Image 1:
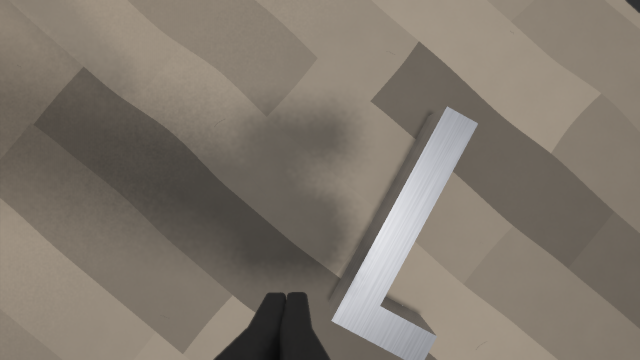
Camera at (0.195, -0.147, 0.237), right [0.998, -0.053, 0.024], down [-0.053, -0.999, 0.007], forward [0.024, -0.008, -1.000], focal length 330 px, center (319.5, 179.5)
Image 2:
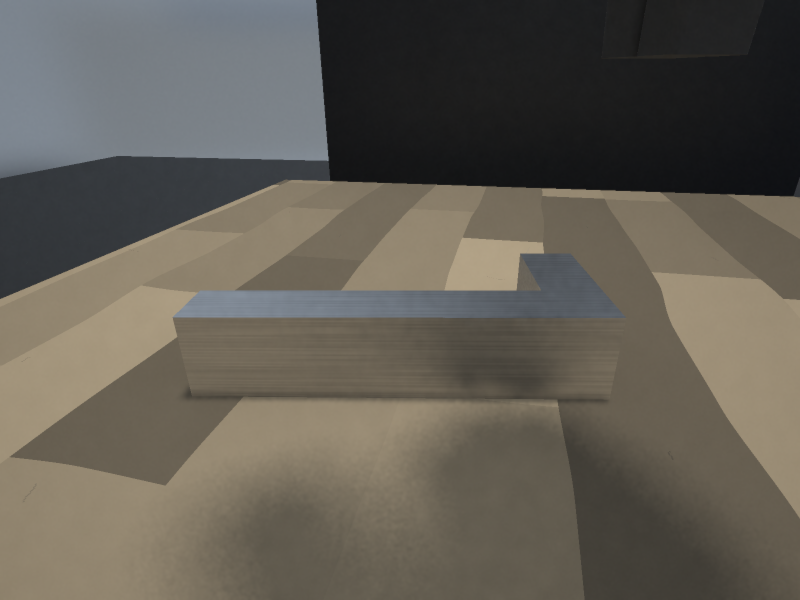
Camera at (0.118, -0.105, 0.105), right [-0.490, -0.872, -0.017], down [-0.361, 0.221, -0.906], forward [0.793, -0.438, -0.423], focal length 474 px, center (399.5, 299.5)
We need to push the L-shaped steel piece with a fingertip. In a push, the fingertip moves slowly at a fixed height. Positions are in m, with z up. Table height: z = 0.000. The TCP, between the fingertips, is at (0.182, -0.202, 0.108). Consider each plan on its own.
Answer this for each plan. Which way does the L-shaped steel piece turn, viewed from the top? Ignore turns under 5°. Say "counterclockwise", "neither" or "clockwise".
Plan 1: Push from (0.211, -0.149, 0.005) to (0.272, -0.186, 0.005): clockwise
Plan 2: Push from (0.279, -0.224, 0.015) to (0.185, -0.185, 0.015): clockwise
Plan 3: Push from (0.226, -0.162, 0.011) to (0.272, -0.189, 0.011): clockwise
